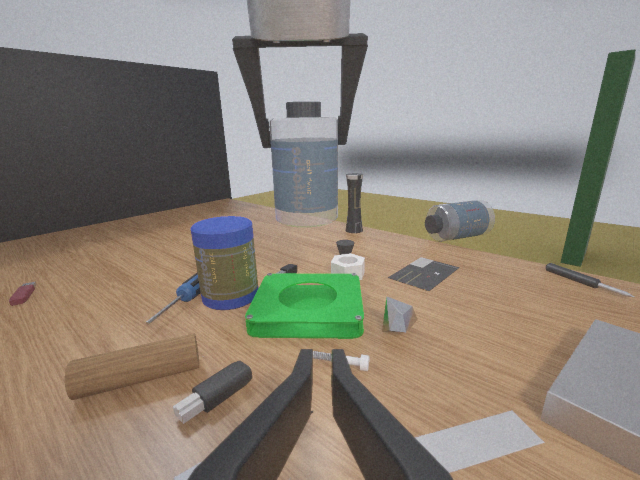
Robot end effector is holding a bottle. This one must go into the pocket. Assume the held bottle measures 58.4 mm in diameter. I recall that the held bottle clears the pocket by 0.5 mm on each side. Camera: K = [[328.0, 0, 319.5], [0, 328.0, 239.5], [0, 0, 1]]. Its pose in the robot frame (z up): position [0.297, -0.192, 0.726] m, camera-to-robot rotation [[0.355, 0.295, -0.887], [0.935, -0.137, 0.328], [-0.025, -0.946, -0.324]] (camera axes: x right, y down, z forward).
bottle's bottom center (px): (306, 218)
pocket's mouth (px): (307, 294)
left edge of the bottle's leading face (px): (277, 219)
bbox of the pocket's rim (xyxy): [278, 281, 336, 309]
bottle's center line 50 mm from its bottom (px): (305, 164)
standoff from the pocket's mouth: 79 mm
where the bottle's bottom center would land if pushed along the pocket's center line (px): (309, 293)
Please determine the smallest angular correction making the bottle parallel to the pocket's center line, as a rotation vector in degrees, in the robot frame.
[0, -2, 0]
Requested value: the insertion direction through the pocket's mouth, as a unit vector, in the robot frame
[0.00, 0.00, -1.00]
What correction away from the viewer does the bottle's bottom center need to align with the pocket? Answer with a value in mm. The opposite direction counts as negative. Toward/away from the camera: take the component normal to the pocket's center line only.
-3
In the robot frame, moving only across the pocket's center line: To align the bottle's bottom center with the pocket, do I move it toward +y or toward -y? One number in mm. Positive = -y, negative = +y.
3
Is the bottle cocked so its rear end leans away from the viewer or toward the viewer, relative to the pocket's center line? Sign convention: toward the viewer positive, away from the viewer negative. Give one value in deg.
1
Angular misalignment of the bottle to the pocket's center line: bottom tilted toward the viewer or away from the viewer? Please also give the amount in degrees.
away, 1 degree
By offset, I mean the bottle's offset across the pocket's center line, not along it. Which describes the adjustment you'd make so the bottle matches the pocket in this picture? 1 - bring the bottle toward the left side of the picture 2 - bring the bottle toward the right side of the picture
1
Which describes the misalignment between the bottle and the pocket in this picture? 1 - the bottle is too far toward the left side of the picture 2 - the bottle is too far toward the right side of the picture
2
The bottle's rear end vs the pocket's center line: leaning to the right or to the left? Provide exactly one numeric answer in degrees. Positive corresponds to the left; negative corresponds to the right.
-1
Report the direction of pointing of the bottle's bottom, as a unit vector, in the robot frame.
[-0.03, 0.00, -1.00]
